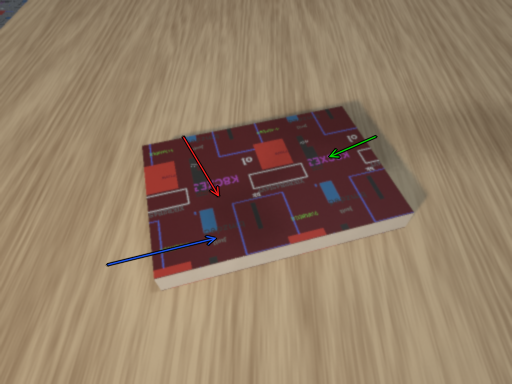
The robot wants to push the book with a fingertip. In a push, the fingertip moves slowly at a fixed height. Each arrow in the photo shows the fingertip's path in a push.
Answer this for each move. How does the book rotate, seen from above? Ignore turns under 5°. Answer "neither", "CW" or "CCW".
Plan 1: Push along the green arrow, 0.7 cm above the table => neither
